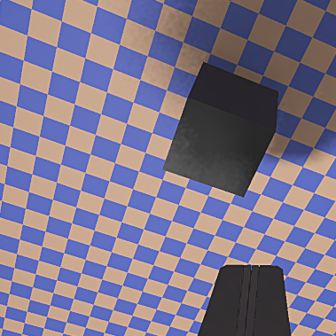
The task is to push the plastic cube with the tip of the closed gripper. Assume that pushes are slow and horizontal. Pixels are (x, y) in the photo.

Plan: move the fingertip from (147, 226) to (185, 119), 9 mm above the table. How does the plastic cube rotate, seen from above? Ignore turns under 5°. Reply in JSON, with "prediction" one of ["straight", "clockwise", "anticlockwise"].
{"prediction": "clockwise"}
